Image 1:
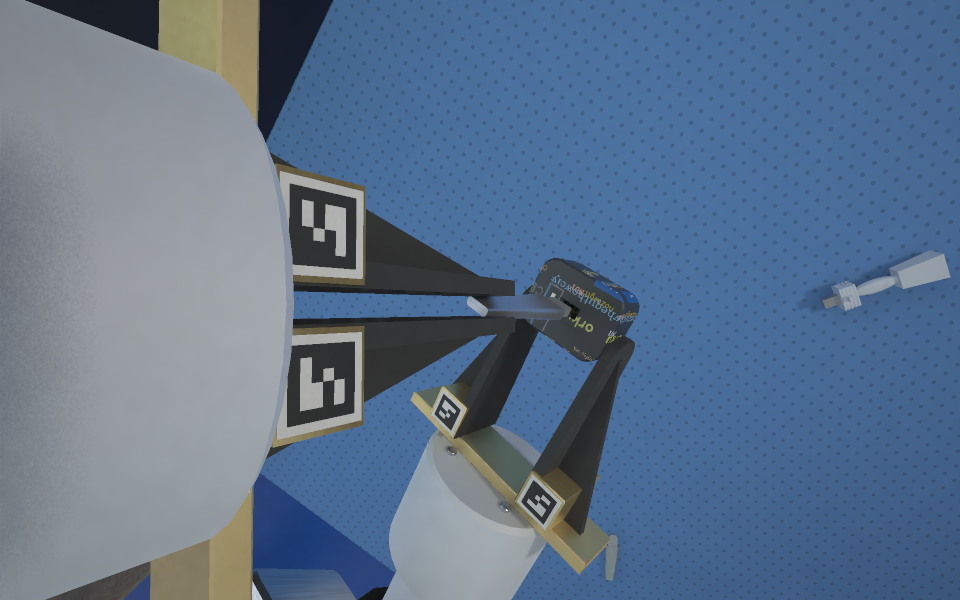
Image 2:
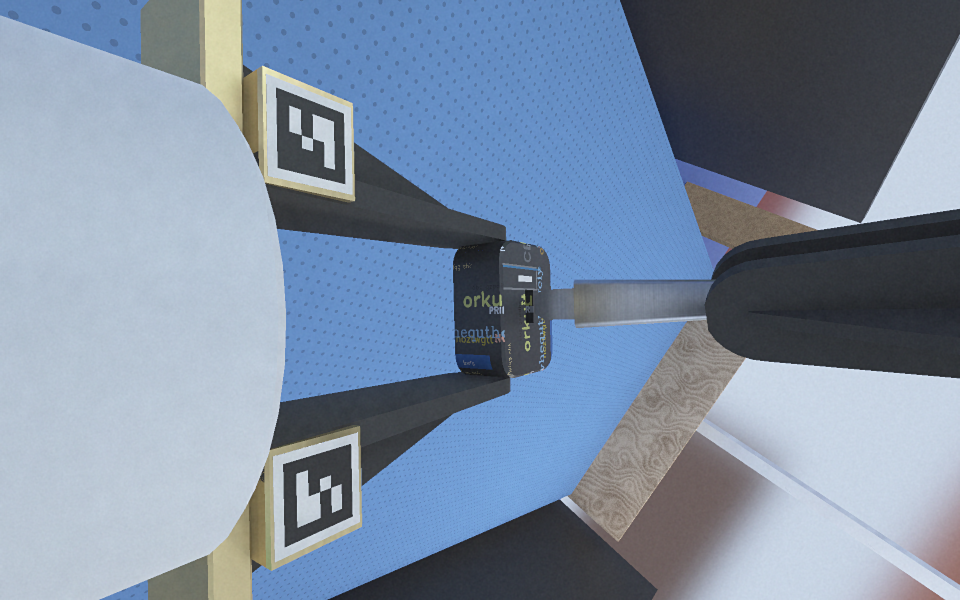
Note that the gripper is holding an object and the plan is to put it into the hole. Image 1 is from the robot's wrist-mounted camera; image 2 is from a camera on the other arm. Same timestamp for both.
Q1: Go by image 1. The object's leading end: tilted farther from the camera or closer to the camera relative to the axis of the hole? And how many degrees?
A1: 0.0°

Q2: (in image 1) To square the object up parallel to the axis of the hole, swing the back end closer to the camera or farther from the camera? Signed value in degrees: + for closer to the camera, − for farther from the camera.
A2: 0.0

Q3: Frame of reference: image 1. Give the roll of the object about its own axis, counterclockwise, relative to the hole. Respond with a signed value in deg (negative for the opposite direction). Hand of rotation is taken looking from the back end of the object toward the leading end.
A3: 0.0

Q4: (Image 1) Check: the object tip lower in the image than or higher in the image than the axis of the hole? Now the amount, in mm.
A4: 0.5 mm higher

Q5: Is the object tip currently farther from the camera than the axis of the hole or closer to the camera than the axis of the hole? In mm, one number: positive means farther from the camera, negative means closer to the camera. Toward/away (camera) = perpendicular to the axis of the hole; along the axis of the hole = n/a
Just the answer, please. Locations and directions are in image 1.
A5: 0.1

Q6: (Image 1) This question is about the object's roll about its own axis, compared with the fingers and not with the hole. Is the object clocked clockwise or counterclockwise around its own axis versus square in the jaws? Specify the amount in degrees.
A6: 30.3° clockwise
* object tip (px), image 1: (564, 306)
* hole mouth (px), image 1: (567, 308)
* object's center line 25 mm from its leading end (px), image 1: (529, 306)
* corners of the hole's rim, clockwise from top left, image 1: (560, 296), (580, 309), (574, 320), (555, 307)
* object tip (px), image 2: (536, 305)
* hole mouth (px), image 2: (529, 306)
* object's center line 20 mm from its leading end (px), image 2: (605, 302)
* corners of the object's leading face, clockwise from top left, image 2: (534, 296), (538, 296), (538, 313), (535, 314)
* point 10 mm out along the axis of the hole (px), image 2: (561, 305)
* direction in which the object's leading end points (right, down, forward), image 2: [-0.82, 0.03, 0.58]
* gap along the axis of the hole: 2.1 mm
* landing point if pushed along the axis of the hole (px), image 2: (530, 305)
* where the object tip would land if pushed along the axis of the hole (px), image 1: (567, 307)
